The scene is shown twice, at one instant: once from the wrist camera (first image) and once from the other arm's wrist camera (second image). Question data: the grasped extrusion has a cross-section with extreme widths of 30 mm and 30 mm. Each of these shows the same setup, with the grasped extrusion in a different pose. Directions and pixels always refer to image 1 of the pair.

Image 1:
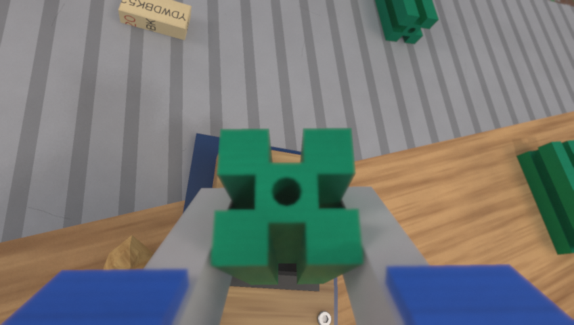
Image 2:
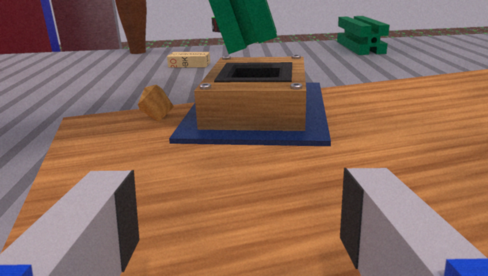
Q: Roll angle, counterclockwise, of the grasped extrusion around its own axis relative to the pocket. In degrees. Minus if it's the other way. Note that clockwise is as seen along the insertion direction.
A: 3.4

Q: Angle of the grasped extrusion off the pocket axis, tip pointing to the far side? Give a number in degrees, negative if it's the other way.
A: 15.9

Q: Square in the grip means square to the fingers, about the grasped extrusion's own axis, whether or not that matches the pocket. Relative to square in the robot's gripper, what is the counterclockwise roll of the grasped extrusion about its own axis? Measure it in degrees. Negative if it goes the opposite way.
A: 0.0
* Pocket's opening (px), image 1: (276, 237)
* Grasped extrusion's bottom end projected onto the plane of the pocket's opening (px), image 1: (274, 252)
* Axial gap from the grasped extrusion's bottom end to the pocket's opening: 19.9 mm

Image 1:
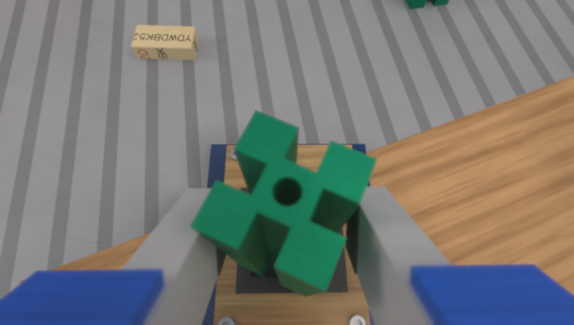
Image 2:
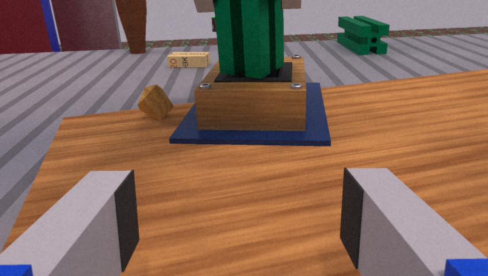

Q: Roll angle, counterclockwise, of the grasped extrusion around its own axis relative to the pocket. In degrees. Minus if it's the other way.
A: -25.1

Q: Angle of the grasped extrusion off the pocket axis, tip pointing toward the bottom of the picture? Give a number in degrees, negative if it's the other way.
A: -3.3

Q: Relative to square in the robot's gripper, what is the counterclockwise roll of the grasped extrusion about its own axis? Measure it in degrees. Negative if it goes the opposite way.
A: -25.1
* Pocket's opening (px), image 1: (291, 236)
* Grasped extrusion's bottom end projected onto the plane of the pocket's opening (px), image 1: (287, 248)
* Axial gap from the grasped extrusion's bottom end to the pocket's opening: 2.5 mm

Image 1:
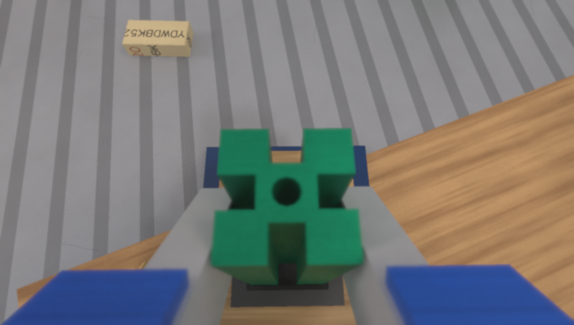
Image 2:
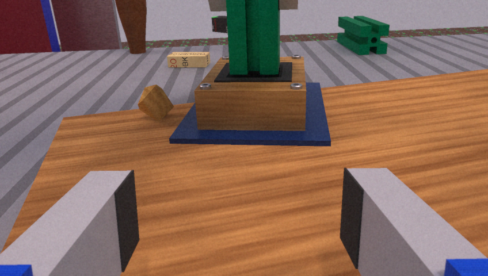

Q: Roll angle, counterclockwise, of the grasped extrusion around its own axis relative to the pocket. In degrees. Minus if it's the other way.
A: 0.0

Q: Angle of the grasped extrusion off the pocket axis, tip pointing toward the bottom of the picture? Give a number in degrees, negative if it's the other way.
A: 0.0

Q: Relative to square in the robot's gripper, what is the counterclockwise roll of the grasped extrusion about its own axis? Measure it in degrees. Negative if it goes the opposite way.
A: 0.0
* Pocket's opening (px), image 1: (287, 247)
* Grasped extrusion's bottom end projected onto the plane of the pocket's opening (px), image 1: (287, 247)
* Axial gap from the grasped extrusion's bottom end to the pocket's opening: 1.4 mm

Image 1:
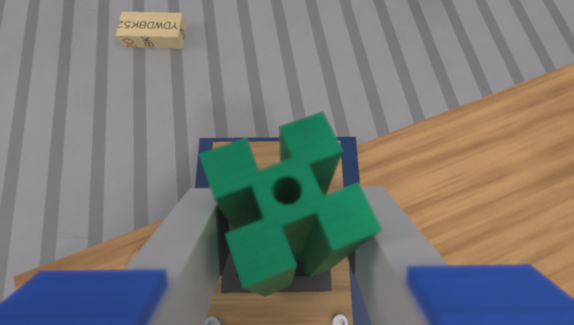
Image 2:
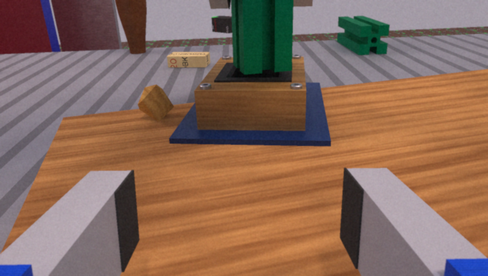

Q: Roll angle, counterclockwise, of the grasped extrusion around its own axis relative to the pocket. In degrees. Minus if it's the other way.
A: 21.1

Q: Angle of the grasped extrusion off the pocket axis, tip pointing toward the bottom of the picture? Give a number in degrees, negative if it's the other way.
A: 1.5

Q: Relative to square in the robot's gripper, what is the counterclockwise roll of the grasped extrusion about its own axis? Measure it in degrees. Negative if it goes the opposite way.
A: 21.1
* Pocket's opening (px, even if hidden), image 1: (276, 235)
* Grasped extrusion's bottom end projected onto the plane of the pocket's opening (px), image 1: (285, 249)
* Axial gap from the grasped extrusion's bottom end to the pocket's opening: 3.4 mm

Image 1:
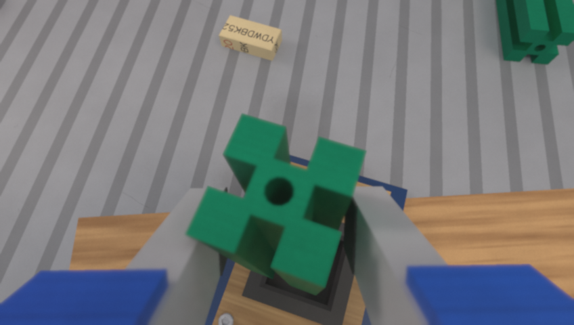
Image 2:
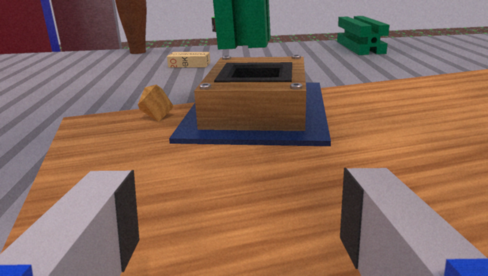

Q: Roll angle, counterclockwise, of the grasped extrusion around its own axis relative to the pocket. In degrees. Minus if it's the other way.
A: -1.9

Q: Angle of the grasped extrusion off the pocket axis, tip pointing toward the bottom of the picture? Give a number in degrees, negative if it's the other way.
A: 0.1

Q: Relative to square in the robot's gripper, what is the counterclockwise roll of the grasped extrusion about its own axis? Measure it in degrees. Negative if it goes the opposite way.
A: -20.7
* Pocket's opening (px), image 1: (305, 261)
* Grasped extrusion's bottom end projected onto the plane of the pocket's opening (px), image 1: (293, 252)
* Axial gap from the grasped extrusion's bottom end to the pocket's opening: 17.1 mm
